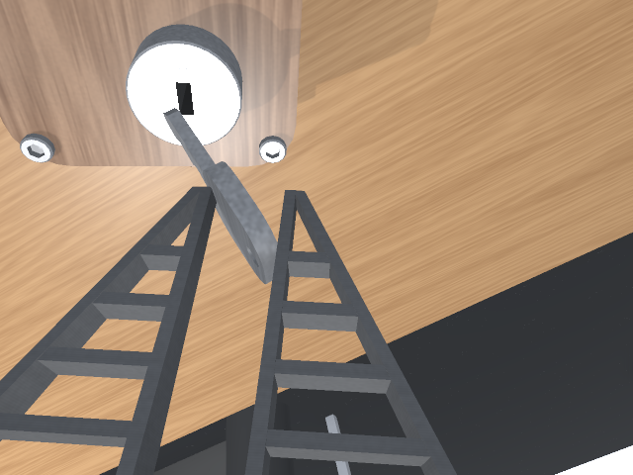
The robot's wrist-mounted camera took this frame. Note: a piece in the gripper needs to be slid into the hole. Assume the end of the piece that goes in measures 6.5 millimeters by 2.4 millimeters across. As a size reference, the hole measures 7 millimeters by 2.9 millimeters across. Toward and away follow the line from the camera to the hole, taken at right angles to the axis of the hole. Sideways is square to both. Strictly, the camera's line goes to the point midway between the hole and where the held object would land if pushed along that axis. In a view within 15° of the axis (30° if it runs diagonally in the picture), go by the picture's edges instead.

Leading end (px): (170, 114)
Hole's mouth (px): (185, 99)
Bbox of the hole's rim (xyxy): [175, 82, 194, 114]
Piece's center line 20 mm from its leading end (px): (220, 190)
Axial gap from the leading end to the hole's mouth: 6.0 mm
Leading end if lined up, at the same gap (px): (182, 113)
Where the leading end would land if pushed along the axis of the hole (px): (173, 99)
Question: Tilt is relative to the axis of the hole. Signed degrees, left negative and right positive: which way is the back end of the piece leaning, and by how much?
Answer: +34°
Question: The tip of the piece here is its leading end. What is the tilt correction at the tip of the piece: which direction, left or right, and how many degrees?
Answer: Right, 34°
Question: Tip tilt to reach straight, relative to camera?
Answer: 8° away from the camera.
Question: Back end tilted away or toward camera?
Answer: away
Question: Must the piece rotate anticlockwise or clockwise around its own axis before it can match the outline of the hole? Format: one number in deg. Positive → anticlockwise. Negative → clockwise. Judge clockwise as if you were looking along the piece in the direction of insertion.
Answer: -10
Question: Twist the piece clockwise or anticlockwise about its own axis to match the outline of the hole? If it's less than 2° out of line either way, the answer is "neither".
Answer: Clockwise
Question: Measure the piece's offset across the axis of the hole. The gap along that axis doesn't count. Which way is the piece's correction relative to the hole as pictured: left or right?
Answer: Right
